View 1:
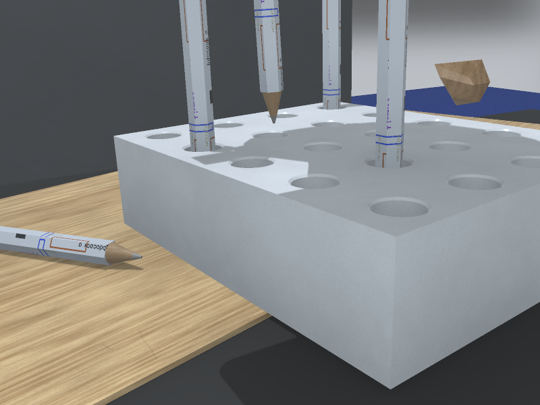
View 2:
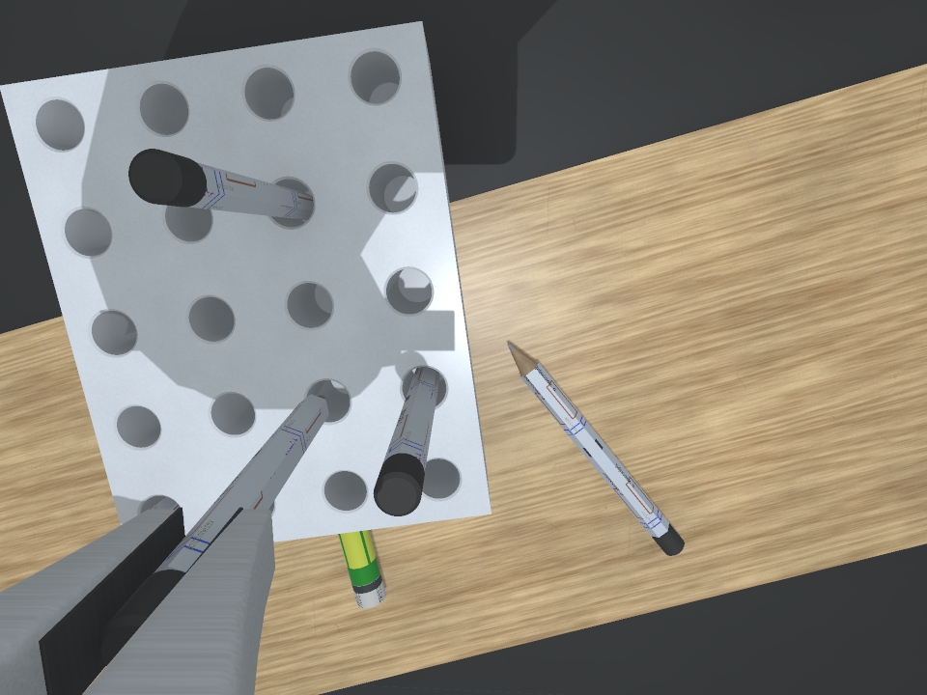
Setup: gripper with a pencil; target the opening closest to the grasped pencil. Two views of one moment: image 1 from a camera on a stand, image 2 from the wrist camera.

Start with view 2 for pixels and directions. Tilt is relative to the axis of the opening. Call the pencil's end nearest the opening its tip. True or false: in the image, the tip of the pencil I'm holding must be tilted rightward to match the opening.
True

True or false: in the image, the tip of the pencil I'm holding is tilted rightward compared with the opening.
False

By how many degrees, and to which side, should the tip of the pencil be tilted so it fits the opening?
2° to the right

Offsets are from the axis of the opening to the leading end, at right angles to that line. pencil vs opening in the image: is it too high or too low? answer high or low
high

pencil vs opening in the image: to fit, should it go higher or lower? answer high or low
low

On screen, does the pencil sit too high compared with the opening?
Yes
